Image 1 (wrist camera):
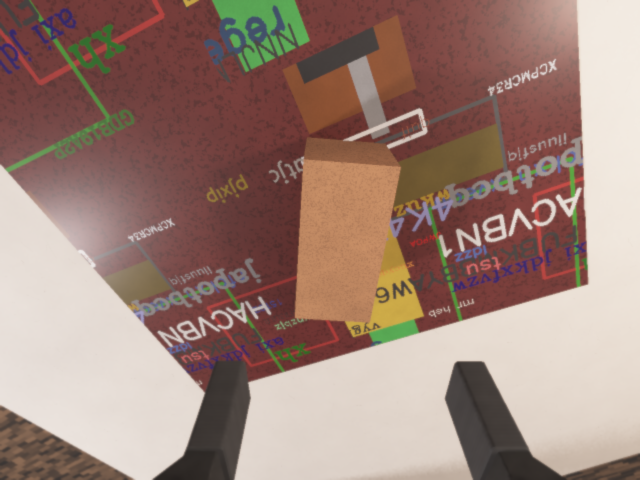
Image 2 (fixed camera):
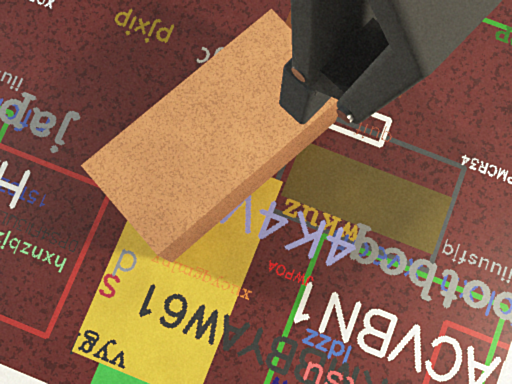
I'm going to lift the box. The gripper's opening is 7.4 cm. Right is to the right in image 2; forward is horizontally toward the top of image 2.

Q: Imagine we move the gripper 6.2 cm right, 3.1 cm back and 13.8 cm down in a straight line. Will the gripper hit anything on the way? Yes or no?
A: Yes
